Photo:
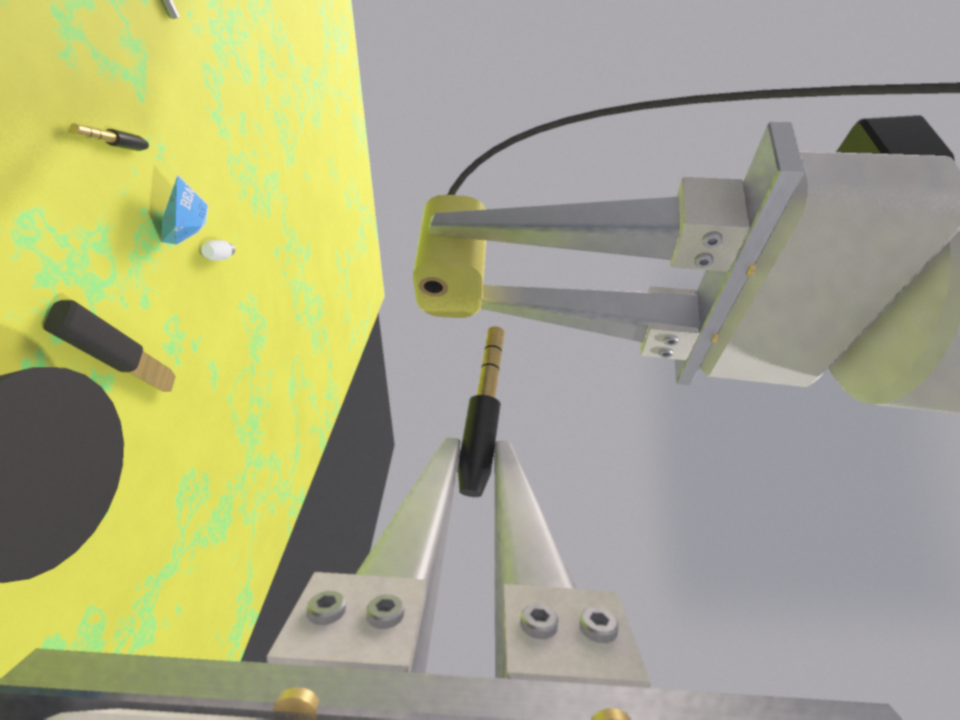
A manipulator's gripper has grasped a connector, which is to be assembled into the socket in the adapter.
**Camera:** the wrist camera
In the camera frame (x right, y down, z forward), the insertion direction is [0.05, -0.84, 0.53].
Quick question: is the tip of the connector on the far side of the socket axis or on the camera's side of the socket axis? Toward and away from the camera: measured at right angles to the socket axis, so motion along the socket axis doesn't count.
Far side
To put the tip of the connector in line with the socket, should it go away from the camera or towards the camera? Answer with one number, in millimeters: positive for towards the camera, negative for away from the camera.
13.1
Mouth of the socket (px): (433, 287)
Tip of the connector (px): (496, 329)
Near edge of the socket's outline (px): (433, 280)
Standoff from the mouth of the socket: 6.0 mm
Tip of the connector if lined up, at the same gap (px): (431, 300)
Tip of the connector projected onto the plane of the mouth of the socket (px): (497, 316)
